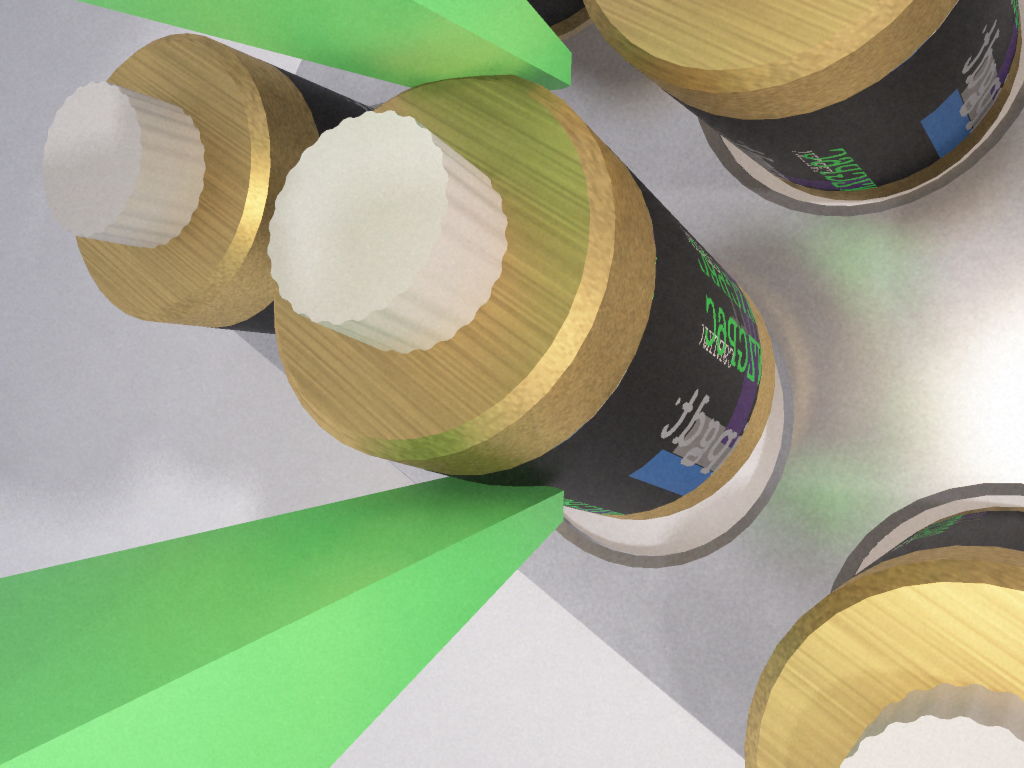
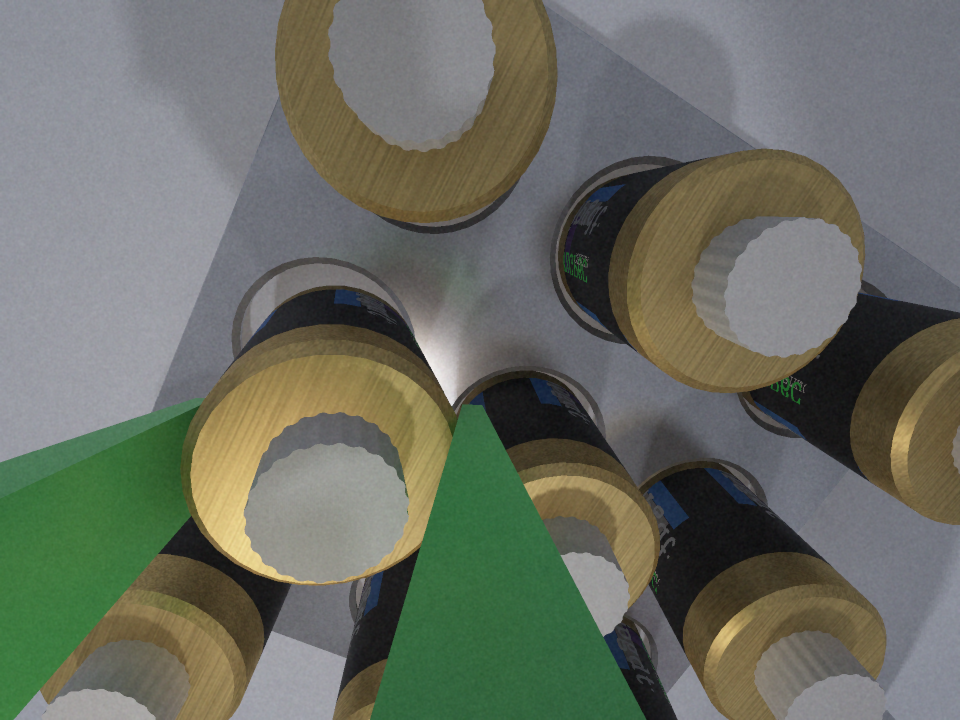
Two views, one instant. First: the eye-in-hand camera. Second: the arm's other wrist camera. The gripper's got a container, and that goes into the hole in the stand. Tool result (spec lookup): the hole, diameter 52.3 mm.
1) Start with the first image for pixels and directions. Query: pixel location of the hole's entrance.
(638, 412)
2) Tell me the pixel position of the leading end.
(642, 385)
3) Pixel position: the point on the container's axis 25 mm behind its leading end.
(582, 349)
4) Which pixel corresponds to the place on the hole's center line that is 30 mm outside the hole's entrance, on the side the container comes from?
(562, 412)
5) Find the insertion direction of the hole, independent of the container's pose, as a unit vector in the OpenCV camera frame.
[0.51, 0.03, 0.86]
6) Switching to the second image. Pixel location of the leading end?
(338, 363)
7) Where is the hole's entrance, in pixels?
(325, 349)
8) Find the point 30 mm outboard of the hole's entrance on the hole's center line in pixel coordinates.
(296, 380)
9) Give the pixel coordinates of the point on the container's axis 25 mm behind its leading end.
(336, 390)
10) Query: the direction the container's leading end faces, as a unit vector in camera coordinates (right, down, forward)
[-0.25, -0.27, 0.93]
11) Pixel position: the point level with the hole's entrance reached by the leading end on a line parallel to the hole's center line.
(342, 358)
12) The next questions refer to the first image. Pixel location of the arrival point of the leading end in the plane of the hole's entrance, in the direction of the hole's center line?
(654, 386)
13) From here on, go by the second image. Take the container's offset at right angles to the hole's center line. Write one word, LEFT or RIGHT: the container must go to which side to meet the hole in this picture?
LEFT
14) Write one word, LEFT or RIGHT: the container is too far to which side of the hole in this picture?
RIGHT
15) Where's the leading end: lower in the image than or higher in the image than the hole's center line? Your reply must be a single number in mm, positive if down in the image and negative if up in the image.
3
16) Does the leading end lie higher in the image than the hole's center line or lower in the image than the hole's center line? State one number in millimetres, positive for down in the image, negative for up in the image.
3
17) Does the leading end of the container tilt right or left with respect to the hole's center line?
Left
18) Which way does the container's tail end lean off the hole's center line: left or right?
Right
